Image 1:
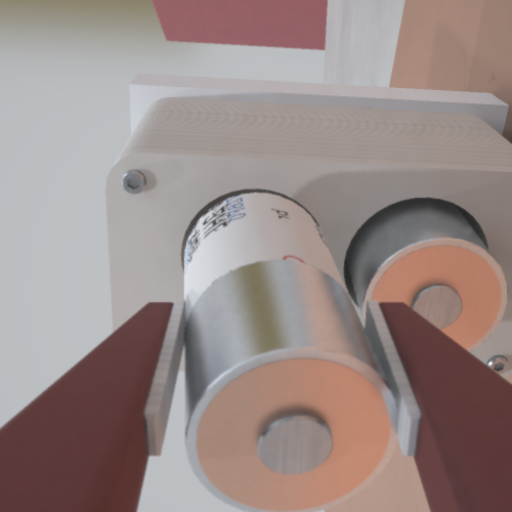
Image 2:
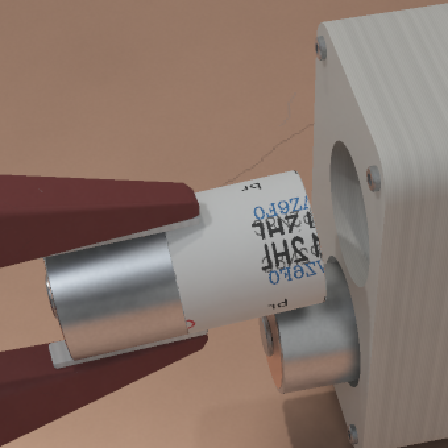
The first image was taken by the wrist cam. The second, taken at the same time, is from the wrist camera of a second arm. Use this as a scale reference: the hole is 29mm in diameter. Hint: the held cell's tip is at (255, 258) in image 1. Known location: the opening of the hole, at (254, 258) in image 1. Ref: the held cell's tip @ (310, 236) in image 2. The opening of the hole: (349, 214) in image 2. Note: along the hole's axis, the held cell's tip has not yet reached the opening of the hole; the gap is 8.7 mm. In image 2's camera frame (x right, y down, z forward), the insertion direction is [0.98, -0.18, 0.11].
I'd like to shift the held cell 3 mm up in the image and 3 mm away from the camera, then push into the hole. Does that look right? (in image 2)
No. Tilt the held cell's back end 3.4° up in the image and 3.8° towards the camera, pivoting on its tip. Then make that move, and slide it straight in.
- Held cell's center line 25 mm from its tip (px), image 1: (270, 330)
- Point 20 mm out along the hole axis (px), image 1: (254, 307)
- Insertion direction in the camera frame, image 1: [-0.01, -0.47, 0.88]
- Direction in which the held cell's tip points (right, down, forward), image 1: [-0.10, -0.47, 0.87]
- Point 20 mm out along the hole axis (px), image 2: (249, 231)
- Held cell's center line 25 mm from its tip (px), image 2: (184, 265)
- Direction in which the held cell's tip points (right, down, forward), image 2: [0.97, -0.23, 0.04]
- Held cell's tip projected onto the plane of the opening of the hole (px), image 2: (354, 228)
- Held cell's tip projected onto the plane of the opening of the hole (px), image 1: (254, 239)
